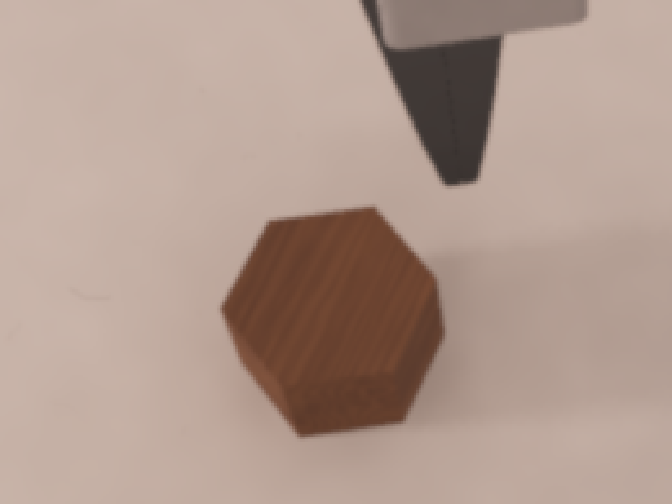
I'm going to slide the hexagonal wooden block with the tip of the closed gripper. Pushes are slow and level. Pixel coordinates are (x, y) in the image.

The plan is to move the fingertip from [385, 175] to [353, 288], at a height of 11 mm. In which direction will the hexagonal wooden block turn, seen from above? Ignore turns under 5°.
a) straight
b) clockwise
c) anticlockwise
a
